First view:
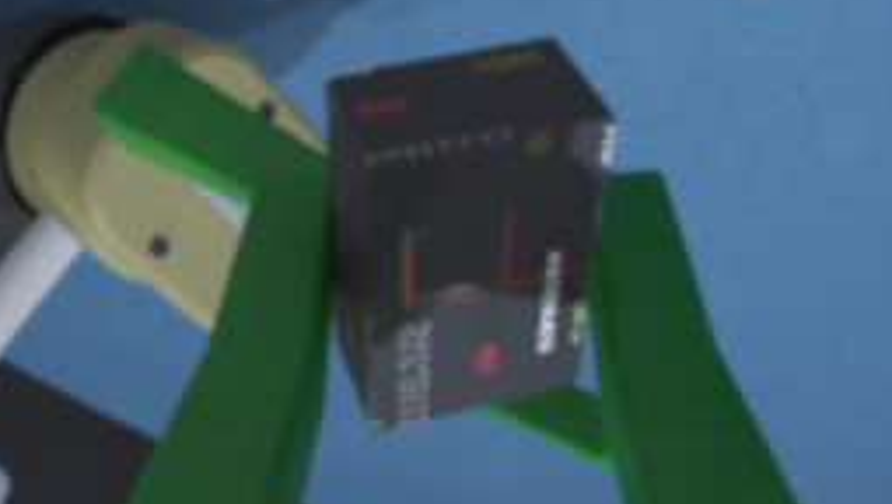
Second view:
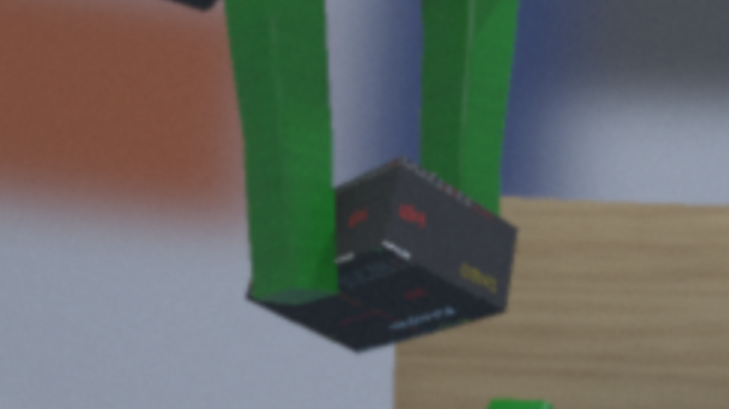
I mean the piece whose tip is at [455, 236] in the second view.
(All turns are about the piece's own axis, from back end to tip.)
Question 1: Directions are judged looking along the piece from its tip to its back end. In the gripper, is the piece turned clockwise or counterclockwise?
clockwise
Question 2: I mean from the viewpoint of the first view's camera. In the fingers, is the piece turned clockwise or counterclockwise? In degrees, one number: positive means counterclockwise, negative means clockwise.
20
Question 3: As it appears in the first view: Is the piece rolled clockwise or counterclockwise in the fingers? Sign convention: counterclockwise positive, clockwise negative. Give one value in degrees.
20
